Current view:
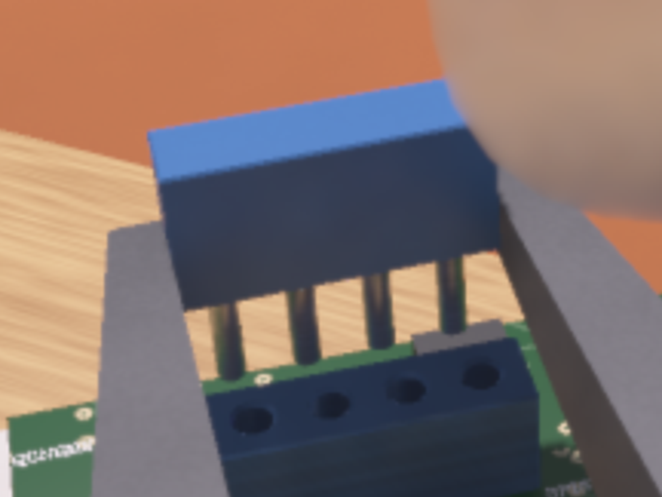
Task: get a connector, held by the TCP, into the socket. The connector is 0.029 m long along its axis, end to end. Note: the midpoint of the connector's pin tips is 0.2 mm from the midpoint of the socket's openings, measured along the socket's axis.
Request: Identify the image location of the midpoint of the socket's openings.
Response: [368, 394]
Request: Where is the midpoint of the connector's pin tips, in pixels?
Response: [344, 348]
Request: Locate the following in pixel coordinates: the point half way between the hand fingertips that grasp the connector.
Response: [323, 209]
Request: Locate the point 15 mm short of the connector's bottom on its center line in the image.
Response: [332, 237]
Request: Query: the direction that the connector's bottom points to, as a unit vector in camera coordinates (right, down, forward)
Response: [0.02, 0.81, 0.58]
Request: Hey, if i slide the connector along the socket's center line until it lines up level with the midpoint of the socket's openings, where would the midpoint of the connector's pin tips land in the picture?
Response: [344, 349]
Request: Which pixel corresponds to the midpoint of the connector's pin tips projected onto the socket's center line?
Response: [368, 393]
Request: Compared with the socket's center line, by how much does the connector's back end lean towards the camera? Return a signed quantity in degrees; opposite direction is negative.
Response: -1
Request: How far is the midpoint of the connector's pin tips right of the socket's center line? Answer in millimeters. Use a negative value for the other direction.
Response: -2
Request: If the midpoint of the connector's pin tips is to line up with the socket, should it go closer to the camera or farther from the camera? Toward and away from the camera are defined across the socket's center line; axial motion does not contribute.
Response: closer
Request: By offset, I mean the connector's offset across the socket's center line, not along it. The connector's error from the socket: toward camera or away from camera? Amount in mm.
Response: Away from camera, 7 mm.
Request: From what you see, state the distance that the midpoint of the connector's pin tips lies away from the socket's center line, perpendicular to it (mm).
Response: 8
